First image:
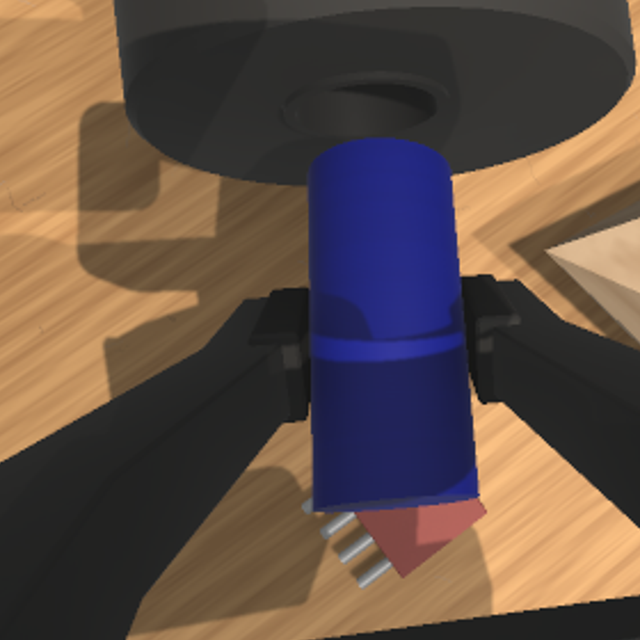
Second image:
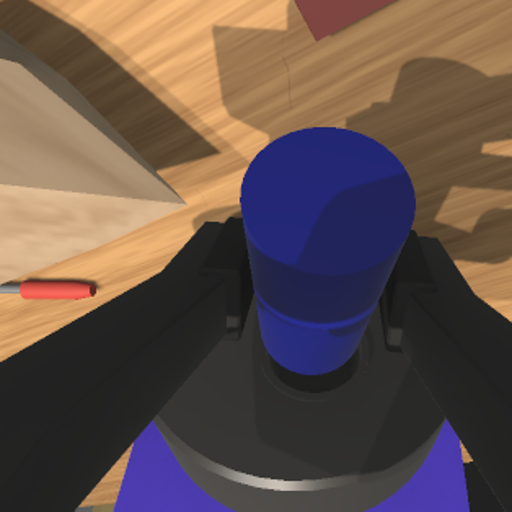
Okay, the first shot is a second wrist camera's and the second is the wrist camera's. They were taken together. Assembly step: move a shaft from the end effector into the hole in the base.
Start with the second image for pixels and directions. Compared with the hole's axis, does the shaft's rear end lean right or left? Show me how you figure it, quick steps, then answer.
Tip at [311, 324]
50 mm back along its center line: [324, 222]
If it were straight, that would be at [308, 162]
The difference has a component of 14.8 px right
At about 5.94 px/mm, that's 14.8 / 5.94 = 2.5 mm
Its rear end leans asin(2.5 / 50) = 3° that way, so its tip points left
Final answer: right
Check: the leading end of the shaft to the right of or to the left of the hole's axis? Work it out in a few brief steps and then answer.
Tip at [311, 324], hole at [314, 349]
Gap along the axis ≈ 12.5 mm
Pushed straight in, it lands at [311, 350]
Its miss has a component of 2.9 px left
Scale that way ≈ 3.65 px/mm
Offset = 2.9 / 3.65 = 0.8 mm
Final answer: left
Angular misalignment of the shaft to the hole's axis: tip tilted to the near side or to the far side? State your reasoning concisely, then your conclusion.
If it were straight, the shaft would be seen about 34° from end-on
It's seen about 19° from end-on
Its rear end leans 34 - 19 = 15° to the near side, so its tip points to the far side
Final answer: far side
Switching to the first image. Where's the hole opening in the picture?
[368, 112]
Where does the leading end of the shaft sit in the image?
[380, 178]
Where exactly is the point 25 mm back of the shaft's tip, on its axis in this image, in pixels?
[387, 307]
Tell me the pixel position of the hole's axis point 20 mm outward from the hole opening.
[381, 219]
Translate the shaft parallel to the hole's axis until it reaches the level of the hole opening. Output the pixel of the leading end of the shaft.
[372, 111]
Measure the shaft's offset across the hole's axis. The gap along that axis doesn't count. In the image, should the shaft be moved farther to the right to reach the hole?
No
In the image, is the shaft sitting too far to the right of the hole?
Yes
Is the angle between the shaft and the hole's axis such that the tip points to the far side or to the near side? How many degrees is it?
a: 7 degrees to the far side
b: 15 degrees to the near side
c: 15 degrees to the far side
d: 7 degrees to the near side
c
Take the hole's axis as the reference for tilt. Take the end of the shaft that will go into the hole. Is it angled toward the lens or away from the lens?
Away from the lens
